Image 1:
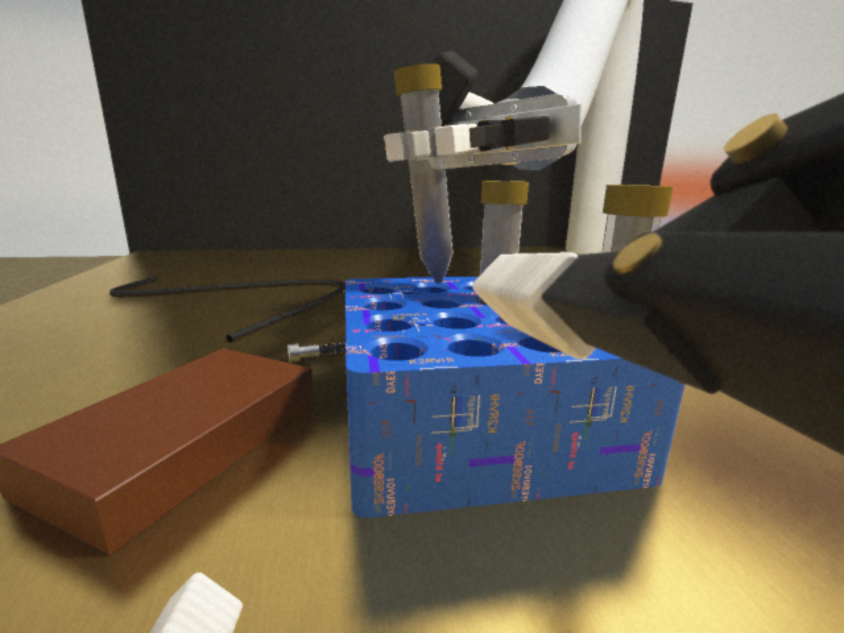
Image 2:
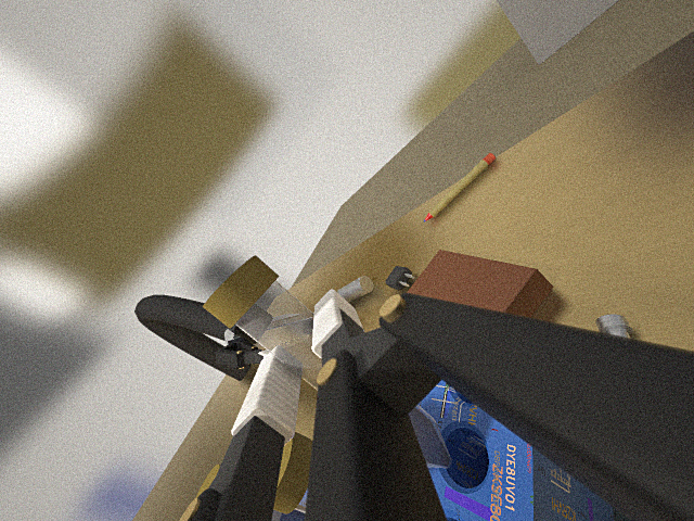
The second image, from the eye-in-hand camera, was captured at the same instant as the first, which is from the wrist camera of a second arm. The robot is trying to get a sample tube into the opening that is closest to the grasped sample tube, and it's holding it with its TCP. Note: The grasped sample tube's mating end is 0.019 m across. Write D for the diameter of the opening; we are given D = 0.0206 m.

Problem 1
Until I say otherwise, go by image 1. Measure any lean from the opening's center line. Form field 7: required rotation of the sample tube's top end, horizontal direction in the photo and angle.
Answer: Right, 8°
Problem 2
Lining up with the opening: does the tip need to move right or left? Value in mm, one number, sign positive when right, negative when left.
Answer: -5.3
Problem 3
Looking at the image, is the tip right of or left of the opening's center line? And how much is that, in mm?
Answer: Right, 5.3 mm
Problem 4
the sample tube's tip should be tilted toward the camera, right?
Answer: yes
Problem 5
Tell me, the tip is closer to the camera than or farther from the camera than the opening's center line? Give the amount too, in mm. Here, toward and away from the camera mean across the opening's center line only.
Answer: Closer, 2.5 mm
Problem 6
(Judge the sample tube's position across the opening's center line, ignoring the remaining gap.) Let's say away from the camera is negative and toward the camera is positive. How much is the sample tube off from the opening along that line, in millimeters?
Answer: +2.5 mm
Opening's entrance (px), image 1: (430, 287)
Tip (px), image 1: (439, 282)
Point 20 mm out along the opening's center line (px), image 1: (431, 254)
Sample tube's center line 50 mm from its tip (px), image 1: (430, 195)
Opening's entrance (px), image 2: (461, 454)
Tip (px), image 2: (446, 461)
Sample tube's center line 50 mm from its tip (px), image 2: (360, 389)
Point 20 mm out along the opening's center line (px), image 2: (429, 435)
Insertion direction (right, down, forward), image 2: [0.76, 0.59, 0.28]
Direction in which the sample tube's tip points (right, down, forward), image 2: [0.71, 0.68, 0.17]
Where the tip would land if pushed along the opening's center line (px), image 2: (452, 464)
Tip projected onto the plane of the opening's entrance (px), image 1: (439, 288)
